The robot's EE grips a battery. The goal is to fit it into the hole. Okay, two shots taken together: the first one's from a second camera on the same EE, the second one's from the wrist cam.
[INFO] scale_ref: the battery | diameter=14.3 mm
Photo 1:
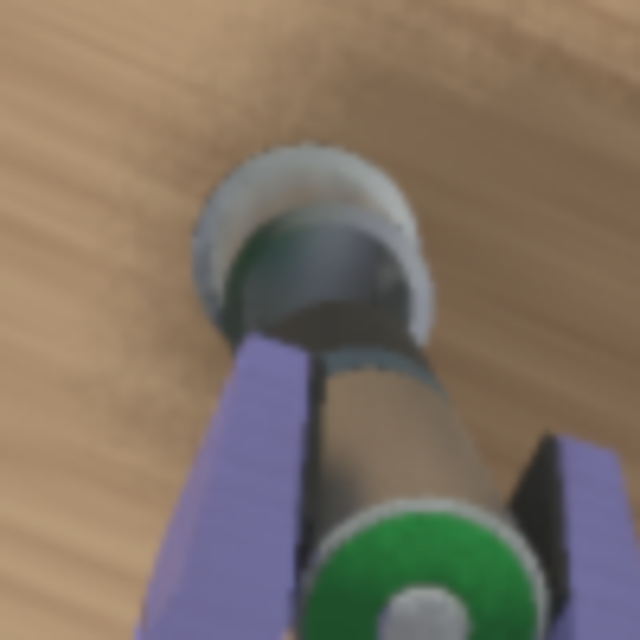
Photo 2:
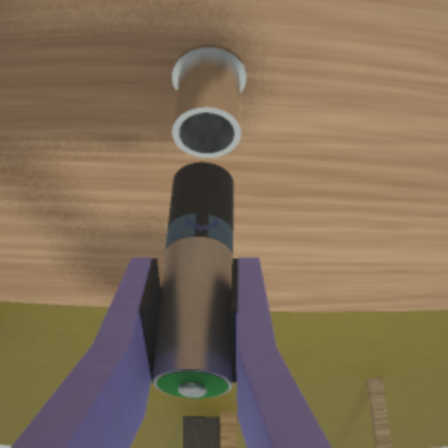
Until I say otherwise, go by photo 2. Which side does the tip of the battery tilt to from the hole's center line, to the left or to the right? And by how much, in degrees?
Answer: right, 1.0°
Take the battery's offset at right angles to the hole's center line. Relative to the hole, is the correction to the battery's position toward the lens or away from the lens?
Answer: Away from the lens
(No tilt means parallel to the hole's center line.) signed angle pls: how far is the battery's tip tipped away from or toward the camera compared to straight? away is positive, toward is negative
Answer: +1.7°
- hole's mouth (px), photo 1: x=327, y=307
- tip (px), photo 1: x=338, y=389
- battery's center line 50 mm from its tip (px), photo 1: x=421, y=623
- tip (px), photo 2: x=203, y=182
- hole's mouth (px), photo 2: x=206, y=133
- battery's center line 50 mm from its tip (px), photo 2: x=192, y=386
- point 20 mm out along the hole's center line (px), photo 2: x=204, y=190
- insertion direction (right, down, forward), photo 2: [-0.02, -0.80, 0.60]
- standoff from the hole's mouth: 20.1 mm
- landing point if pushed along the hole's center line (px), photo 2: x=205, y=126
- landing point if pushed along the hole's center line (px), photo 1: x=317, y=337
